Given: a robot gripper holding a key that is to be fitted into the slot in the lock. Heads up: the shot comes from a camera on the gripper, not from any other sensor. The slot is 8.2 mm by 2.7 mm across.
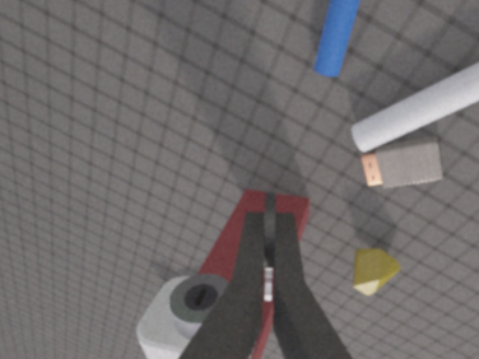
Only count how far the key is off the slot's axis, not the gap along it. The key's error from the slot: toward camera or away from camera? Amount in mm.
Toward camera, 12.6 mm.

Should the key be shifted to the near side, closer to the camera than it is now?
No

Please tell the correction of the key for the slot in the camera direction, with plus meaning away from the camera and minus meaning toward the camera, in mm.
+12.6 mm

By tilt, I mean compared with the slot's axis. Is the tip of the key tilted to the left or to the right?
The tip is tilted to the left.

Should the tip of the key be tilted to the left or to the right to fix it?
The tip should be tilted to the right.

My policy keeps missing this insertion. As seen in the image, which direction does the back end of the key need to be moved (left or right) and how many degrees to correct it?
Left, 3.5 degrees

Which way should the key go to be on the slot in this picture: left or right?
left

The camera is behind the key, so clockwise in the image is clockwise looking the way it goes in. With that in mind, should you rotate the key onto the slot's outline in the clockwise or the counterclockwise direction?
Rotate it in the clockwise direction.

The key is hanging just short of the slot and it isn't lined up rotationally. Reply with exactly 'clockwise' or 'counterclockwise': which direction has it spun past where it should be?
counterclockwise

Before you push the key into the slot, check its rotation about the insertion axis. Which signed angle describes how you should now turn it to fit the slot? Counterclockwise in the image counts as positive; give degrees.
-15.5°
